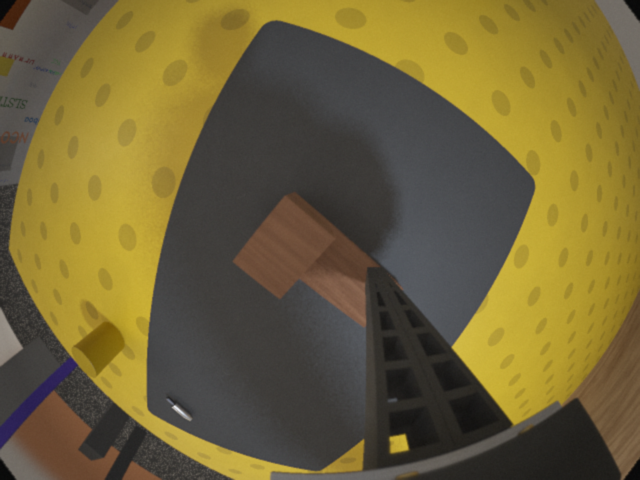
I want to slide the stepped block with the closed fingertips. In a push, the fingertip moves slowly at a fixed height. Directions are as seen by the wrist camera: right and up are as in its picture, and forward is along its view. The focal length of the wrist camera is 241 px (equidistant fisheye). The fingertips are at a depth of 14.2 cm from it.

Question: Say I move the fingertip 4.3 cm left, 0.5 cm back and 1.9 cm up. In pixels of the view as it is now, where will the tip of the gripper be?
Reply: (300, 245)

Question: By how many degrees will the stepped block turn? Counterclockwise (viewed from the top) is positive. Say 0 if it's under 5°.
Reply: 0
